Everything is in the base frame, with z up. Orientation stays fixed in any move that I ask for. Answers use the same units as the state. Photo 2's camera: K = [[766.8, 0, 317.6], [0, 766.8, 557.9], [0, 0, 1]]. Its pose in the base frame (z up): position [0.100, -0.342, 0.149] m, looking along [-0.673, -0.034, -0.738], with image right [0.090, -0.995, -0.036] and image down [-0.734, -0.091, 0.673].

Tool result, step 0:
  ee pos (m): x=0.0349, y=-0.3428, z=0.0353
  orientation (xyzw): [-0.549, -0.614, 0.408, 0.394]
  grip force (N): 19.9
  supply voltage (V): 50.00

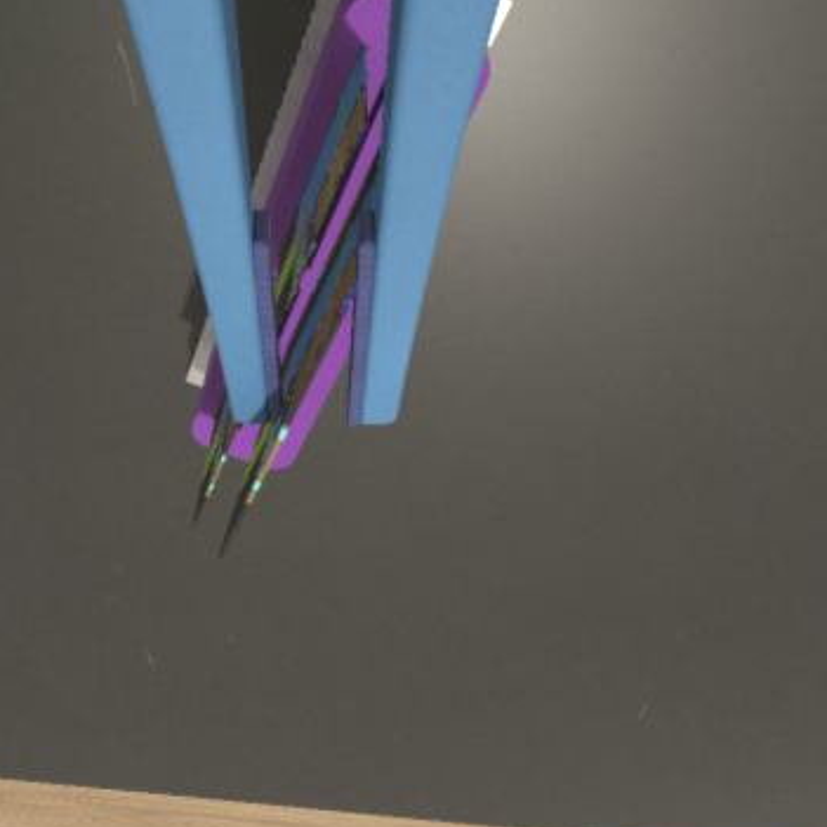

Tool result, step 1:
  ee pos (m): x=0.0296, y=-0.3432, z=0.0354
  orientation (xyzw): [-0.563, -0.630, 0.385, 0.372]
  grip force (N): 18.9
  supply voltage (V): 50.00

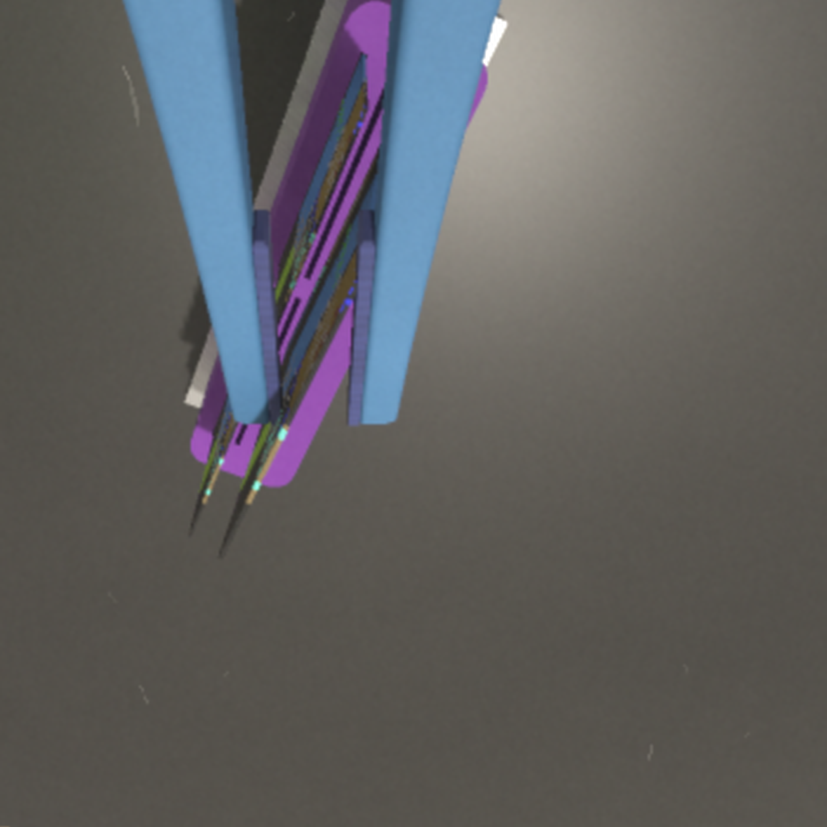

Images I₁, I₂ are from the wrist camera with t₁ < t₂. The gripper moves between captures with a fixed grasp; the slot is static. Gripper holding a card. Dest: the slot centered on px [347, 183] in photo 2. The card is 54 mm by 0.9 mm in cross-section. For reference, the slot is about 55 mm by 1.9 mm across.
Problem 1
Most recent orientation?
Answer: [-0.563, -0.630, 0.385, 0.372]
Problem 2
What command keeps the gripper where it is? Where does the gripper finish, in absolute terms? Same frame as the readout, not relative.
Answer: x=0.0296, y=-0.3432, z=0.0354
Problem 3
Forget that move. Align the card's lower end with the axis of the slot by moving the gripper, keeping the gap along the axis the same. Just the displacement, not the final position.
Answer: x=0.0067, y=-0.0023, z=0.0000
